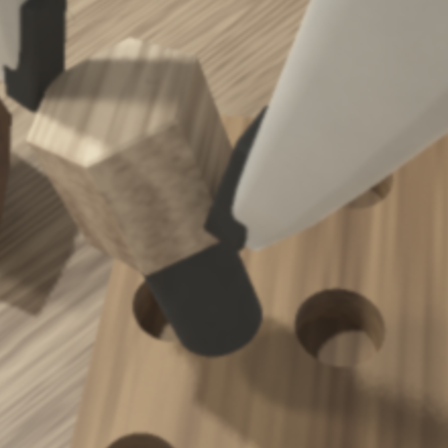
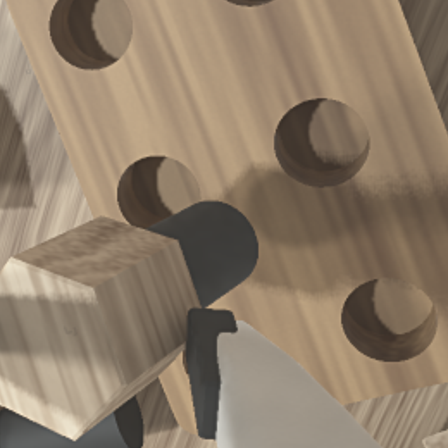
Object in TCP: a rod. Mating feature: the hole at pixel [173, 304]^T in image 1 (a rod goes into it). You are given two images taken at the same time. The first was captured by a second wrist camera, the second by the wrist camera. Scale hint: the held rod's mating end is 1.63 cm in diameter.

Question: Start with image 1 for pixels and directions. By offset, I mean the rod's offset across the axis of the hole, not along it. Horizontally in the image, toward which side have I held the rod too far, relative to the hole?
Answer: The right.
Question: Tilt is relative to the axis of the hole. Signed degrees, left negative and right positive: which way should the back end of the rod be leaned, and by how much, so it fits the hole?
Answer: +13°
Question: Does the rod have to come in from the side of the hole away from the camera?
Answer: No
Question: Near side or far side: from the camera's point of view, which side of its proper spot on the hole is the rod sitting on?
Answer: Near side
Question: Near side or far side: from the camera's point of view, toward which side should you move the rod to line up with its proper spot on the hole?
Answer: Far side
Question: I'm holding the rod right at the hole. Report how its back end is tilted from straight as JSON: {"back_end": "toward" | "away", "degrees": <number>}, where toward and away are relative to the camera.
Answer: {"back_end": "away", "degrees": 10}
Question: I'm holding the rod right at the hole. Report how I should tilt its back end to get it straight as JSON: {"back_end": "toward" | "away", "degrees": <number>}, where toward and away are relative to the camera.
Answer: {"back_end": "toward", "degrees": 10}
